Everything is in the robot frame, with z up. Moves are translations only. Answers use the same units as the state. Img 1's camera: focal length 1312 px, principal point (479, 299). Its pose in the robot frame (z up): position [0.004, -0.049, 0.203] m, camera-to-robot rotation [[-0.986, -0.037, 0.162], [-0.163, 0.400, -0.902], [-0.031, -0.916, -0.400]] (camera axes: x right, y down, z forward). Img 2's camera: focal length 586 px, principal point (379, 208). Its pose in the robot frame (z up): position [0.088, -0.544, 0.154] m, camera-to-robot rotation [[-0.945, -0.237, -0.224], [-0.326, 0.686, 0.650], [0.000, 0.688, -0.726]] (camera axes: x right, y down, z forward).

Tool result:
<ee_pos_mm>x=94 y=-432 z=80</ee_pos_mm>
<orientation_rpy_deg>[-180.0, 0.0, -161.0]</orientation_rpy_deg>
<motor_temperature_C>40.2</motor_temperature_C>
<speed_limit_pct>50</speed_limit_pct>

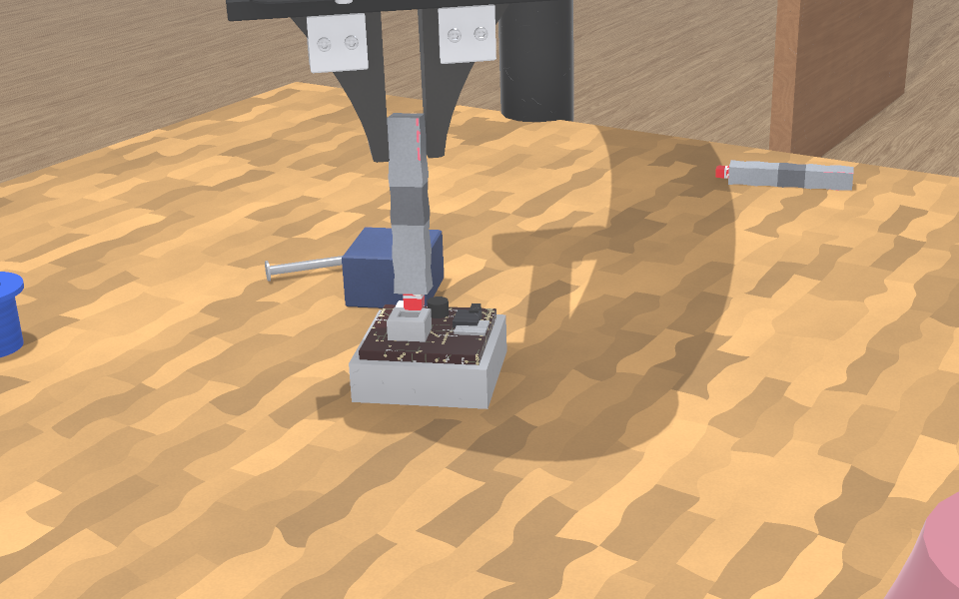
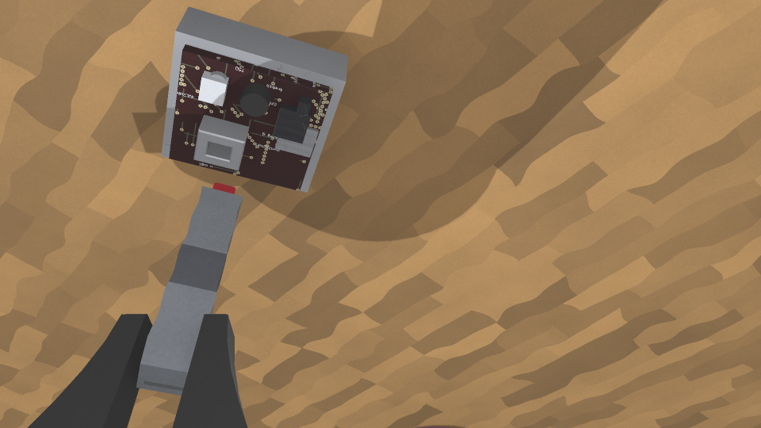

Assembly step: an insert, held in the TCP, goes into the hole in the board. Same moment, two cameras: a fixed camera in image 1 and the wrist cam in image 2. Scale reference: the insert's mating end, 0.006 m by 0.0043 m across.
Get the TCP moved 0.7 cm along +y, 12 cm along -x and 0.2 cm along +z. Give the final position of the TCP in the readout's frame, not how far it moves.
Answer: x=-26 y=-425 z=82
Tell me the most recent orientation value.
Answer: [-180.0, 0.0, -161.0]
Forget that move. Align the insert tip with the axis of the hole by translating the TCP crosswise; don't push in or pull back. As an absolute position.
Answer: x=98 y=-440 z=80
